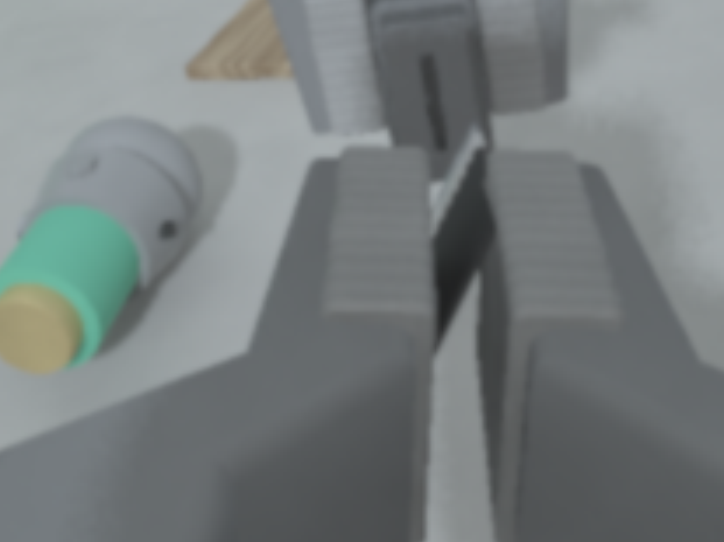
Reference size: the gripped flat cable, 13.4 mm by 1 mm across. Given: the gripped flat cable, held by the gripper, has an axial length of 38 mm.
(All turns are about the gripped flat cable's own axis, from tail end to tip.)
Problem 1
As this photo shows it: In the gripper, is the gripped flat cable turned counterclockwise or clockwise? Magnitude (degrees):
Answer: clockwise, 24°
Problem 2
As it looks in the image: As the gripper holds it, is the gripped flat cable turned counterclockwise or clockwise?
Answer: clockwise
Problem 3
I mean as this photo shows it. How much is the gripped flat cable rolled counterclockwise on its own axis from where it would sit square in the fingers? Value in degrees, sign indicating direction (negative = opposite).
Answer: -24
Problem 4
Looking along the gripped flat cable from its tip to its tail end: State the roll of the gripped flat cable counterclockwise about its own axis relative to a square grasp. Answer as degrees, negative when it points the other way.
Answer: 24
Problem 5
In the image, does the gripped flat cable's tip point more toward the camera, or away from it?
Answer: away
